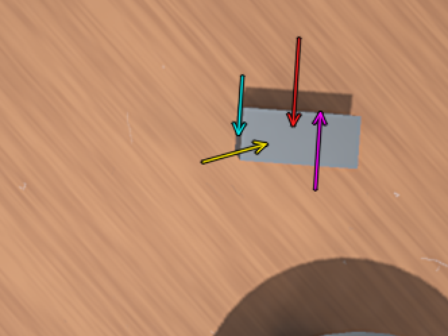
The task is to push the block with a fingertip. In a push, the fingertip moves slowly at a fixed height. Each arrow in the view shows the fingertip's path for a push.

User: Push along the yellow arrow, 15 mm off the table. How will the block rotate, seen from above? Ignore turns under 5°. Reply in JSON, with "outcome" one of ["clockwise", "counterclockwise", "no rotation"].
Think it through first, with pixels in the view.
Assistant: The push goes from (202, 162) to (265, 144).
In the view, it goes mostly right.
The center of mass is at (293, 135).
The push's line passes through the center of mass.
Pushing right, through the center of mass, slides it with almost no turn.
Answer: {"outcome": "no rotation"}
